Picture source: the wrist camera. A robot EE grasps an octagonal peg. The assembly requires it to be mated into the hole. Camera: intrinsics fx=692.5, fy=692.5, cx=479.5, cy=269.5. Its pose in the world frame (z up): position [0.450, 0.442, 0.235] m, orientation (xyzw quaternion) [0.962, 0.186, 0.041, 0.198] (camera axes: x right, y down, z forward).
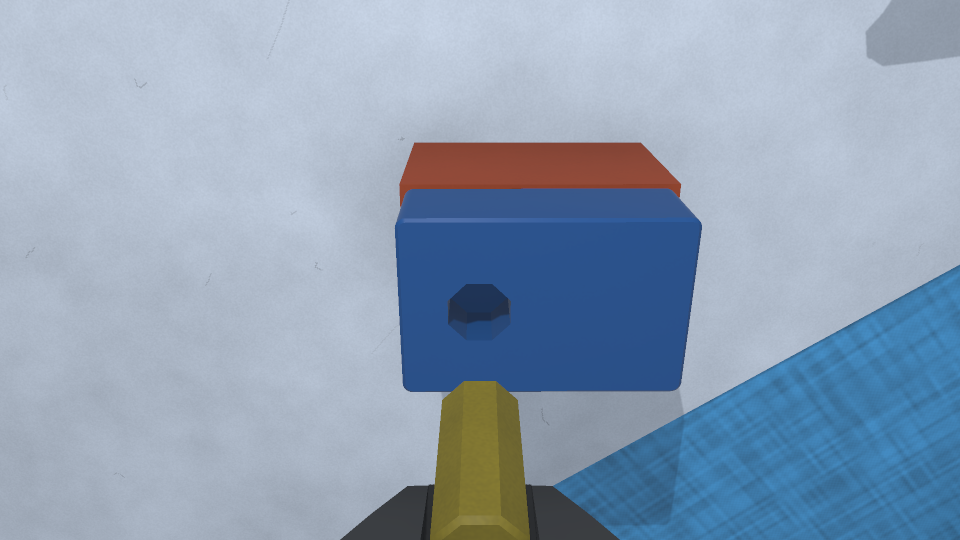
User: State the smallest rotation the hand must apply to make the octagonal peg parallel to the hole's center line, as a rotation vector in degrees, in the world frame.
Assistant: [0, 0, 0]
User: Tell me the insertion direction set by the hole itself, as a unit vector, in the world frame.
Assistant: [0.00, 0.00, -1.00]
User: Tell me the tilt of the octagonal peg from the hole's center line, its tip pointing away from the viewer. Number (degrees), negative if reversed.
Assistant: 0
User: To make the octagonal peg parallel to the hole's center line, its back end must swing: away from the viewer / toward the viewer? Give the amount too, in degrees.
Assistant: 0°
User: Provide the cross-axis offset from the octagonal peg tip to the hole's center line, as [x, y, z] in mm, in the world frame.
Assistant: [0.1, -0.1, 0.0]
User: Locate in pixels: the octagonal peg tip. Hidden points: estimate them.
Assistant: [479, 410]
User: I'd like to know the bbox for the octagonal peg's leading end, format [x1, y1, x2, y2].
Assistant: [446, 382, 513, 437]
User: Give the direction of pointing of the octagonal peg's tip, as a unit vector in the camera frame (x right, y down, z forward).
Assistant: [0.00, -0.40, 0.92]
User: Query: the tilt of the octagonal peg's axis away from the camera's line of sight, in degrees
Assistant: 35°
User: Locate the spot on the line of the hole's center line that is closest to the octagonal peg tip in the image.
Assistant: [480, 411]
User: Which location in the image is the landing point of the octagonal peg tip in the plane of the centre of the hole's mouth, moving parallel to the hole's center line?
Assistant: [478, 312]
